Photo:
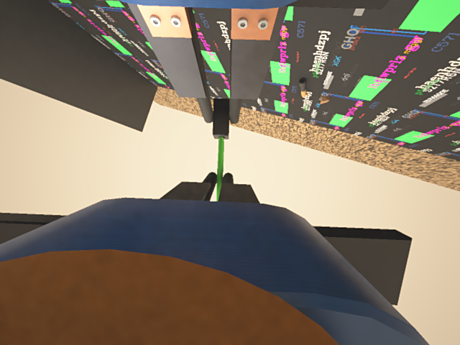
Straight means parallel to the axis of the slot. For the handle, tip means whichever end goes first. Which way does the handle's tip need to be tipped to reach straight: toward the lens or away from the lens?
Toward the lens, by 15°.

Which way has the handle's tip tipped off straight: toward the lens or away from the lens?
Away from the lens, by 15°.
